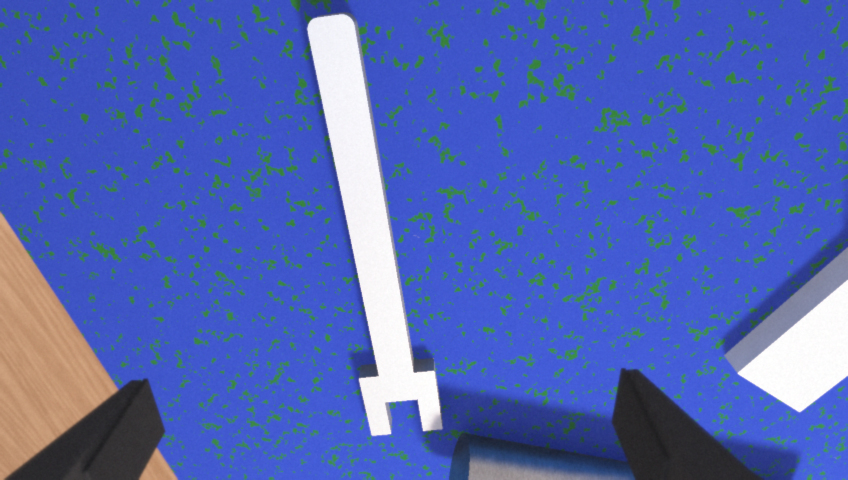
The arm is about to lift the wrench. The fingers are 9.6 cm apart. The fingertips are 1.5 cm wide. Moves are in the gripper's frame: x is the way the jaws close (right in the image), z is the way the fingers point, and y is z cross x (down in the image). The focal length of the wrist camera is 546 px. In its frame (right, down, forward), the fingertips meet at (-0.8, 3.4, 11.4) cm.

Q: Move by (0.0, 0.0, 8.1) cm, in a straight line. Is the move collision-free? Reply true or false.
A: true

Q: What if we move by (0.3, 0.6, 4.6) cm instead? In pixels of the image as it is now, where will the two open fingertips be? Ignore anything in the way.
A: (240, 304) and (572, 297)

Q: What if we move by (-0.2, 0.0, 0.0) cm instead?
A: (148, 405) and (606, 395)

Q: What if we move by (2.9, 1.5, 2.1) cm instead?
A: (321, 388) and (697, 380)
